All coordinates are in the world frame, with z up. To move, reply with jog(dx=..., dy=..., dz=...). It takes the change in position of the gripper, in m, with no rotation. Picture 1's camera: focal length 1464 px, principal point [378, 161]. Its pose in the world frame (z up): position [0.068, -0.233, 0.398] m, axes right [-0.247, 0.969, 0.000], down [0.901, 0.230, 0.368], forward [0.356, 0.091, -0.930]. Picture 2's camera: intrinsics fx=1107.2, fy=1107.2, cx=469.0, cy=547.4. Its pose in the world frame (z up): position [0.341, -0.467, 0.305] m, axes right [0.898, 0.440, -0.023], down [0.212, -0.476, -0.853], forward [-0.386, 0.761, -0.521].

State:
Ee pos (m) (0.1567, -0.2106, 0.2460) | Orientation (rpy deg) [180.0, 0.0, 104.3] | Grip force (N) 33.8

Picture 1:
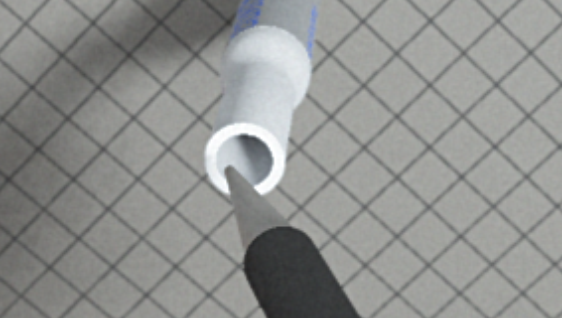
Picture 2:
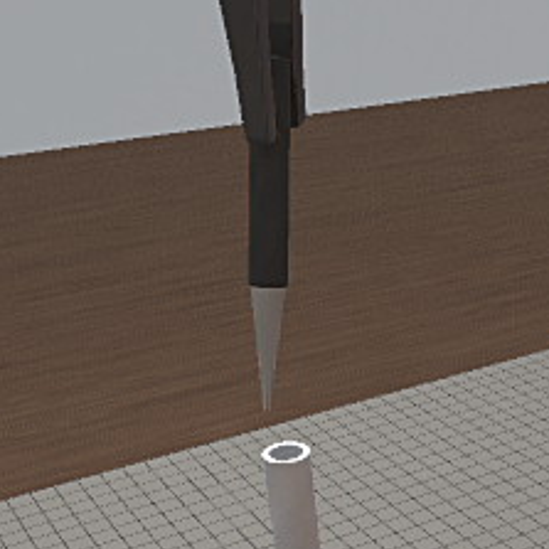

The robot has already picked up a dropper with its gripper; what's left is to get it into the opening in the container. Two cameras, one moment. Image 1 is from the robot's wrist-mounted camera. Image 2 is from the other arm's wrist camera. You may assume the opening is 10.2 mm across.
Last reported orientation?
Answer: [180.0, 0.0, 104.3]
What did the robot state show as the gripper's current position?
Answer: (0.1567, -0.2106, 0.2460)
